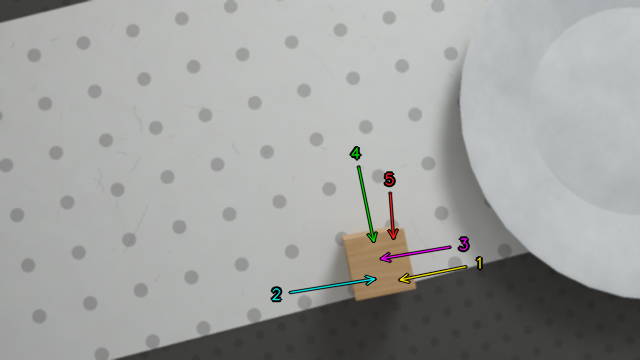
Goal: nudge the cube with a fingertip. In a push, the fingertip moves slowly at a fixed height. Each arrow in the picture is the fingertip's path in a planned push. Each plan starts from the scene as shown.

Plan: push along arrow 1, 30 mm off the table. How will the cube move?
It slides, and turns clockwise by about 20° (seen from above).

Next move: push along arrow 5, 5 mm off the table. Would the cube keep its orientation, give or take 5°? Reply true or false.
false
